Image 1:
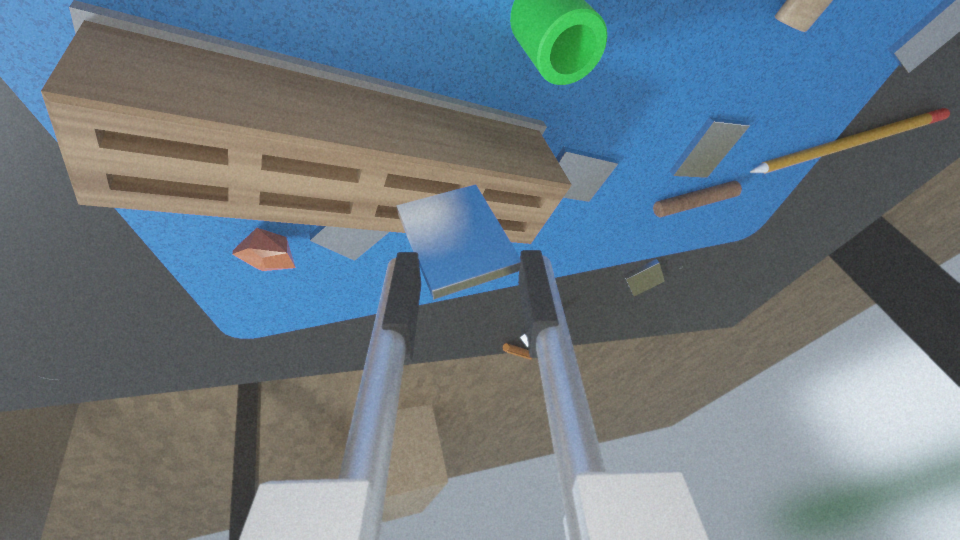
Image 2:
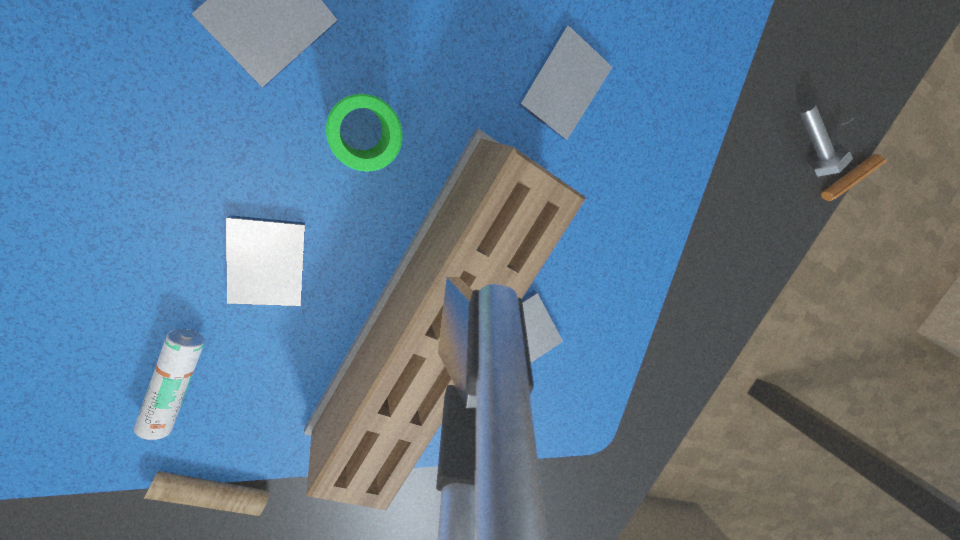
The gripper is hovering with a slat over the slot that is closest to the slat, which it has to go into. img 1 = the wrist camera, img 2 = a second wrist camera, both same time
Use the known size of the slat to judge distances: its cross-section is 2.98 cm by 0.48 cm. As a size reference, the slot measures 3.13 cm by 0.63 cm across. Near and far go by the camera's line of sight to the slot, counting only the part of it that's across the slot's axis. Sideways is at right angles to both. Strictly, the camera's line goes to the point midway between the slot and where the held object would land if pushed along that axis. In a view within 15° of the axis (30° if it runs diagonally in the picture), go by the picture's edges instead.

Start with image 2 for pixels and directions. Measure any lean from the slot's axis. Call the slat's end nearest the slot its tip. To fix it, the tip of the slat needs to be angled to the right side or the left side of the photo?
It needs to be angled to the right side.

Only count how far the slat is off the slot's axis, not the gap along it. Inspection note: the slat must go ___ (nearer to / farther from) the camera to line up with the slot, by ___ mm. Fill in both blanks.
Farther from, 4 mm

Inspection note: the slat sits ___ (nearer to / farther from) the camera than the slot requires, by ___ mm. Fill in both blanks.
Nearer to, 4 mm

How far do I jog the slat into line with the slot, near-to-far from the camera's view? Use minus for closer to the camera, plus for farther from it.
+4 mm

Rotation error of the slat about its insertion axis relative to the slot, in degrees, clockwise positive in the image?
-22.8

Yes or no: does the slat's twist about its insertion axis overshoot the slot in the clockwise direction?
No

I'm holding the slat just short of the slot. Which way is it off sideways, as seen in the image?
Left.

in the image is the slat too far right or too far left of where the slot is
too far left

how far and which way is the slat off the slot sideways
2 mm left

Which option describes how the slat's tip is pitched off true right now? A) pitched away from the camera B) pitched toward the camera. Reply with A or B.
A

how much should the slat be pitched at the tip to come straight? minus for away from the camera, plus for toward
+5.9°

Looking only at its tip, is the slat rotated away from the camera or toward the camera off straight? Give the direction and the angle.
Away from the camera, 5.9°
